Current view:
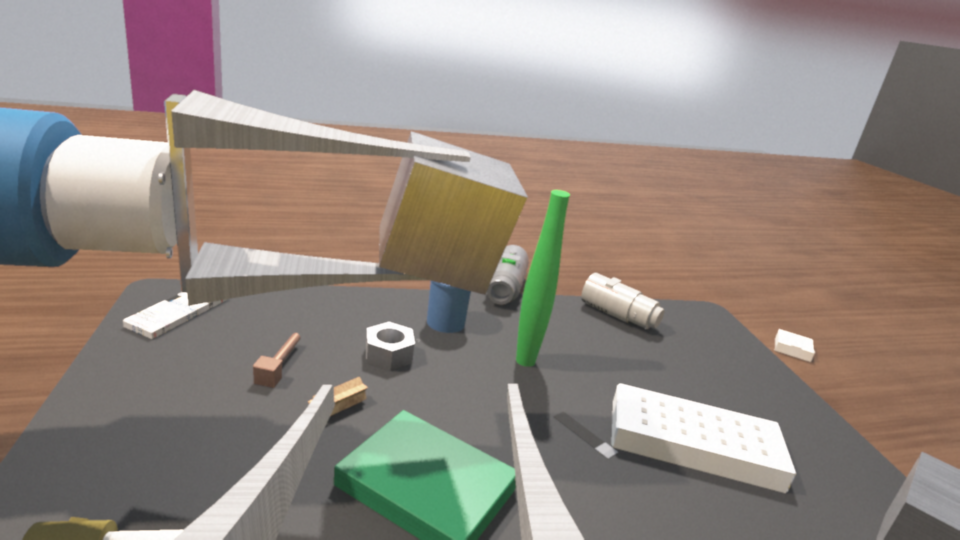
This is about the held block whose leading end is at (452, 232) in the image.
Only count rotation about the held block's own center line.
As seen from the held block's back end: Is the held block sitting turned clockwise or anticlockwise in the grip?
Anticlockwise

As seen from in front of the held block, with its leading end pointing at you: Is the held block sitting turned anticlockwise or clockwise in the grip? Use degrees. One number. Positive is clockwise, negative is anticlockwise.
+13

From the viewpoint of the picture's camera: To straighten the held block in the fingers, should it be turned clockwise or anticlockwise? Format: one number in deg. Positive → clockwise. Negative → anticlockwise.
-13
